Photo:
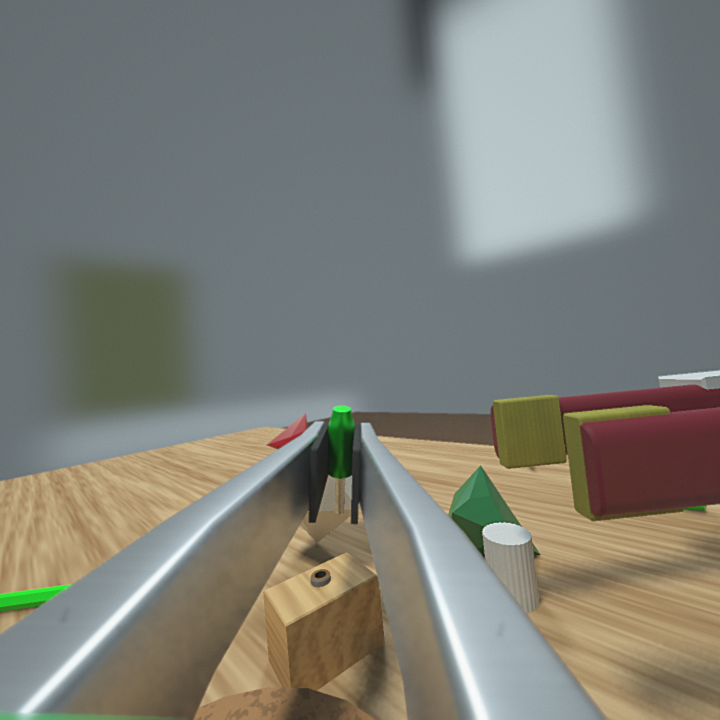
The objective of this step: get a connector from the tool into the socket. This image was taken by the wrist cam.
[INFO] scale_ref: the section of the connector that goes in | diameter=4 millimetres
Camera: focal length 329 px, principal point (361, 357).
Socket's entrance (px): (320, 574)
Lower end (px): (339, 512)
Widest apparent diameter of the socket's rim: 12 px
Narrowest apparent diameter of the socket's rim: 7 px
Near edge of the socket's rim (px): (320, 578)
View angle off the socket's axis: 60°
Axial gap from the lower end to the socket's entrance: 20.9 mm
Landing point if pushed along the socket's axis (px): (344, 565)
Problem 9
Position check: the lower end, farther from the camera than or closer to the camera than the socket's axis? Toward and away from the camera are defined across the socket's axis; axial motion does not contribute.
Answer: Farther
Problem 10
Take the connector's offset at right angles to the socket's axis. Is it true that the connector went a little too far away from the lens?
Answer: Yes
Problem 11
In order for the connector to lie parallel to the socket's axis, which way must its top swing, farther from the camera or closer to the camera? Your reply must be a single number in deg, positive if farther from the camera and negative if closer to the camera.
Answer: 14
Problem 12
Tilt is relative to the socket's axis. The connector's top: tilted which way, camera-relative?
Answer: Toward the camera.
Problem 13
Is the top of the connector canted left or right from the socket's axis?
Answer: Right
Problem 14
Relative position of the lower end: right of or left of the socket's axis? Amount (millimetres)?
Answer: 9.7 mm right
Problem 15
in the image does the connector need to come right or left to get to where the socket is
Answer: left
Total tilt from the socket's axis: 15°
